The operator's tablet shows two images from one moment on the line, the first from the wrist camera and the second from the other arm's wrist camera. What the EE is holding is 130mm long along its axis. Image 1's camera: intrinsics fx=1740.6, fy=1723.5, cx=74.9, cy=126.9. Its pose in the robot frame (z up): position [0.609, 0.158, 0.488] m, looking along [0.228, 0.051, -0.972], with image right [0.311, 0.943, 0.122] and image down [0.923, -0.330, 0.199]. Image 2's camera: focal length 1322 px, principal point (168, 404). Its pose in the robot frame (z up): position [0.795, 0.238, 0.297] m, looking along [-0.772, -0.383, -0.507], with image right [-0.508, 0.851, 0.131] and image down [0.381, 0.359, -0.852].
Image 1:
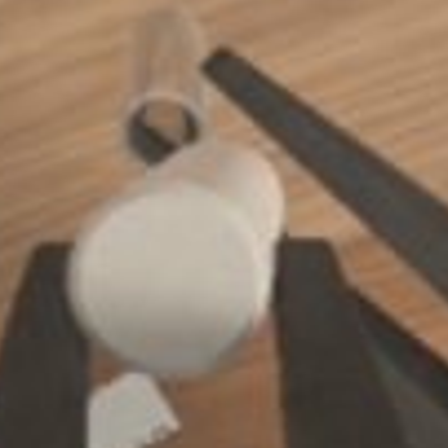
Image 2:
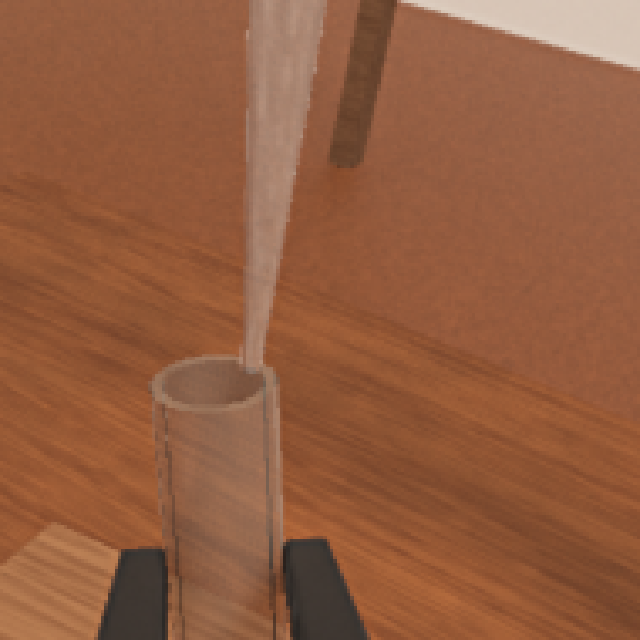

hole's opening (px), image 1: (163, 133)
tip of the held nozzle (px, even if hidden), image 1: (234, 176)
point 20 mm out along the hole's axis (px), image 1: (162, 175)
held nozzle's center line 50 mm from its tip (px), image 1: (218, 202)
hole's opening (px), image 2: (213, 382)
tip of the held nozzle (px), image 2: (250, 371)
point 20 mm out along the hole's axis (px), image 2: (202, 213)
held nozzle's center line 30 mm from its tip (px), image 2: (280, 70)
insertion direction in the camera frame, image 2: [0.07, 0.89, 0.46]
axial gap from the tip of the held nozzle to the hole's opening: 7 mm
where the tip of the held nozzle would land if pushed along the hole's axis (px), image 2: (253, 428)
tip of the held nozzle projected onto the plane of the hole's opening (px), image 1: (233, 162)

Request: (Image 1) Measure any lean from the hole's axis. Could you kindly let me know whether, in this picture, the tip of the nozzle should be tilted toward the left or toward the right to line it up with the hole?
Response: The tip should be tilted toward the left.

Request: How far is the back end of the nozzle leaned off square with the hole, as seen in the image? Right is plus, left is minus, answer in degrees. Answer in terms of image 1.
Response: -4°

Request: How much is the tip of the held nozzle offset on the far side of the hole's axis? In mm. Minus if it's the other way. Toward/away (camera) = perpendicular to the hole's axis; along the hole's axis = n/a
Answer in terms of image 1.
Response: +5

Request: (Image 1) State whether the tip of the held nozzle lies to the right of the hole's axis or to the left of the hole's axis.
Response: right

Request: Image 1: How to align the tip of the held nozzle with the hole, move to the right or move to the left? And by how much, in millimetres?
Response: left, 11 mm

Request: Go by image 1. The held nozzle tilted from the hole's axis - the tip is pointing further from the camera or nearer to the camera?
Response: further

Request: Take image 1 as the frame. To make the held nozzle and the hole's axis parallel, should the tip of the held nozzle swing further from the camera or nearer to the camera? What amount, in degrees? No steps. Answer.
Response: nearer, 16°

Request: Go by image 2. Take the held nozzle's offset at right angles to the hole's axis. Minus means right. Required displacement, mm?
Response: 4 mm

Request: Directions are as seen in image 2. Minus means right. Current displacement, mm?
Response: -4 mm
